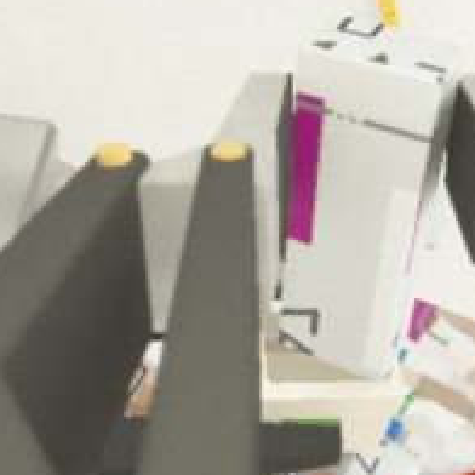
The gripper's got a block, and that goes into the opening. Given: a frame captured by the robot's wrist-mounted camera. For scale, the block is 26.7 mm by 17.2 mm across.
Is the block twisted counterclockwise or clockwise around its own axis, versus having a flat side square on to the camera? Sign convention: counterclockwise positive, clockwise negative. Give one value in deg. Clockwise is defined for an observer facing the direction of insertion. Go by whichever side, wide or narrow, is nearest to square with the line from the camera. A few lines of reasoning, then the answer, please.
Across its tip, its midline runs from (294, 320) to (394, 358)
Square to the camera, that would run from (289, 330) to (397, 347)
So it's rolled about 16° clockwise
So: -16
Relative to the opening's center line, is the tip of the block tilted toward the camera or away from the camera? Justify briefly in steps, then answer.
If it were straight, the block would be seen about 32° from end-on
It's seen about 43° from end-on
Its back end leans 43 - 32 = 11° away from the camera, so its tip points toward the camera
So: Toward
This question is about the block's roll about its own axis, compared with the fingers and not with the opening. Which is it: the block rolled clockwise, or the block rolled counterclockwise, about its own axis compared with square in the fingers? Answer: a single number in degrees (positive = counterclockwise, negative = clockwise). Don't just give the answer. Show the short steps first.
Across its tip, its midline runs from (294, 320) to (394, 358)
Square in the fingers, that would run from (289, 335) to (397, 342)
So it's rolled about 23° clockwise
So: -23
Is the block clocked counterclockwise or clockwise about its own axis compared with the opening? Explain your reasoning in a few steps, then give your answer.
Across its tip, its midline runs from (294, 320) to (394, 358)
Matched to the opening, that would run from (289, 340) to (396, 337)
So it's rolled about 30° clockwise
So: Clockwise
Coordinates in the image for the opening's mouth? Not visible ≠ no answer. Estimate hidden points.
(324, 345)
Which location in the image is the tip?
(343, 339)
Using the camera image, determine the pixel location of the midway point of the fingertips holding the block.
(370, 128)
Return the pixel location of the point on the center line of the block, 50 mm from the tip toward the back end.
(367, 163)
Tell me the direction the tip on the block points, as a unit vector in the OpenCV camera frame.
[-0.08, 0.83, 0.55]
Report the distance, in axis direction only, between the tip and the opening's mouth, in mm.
4.4 mm
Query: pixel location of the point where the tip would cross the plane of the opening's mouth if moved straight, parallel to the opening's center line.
(340, 348)
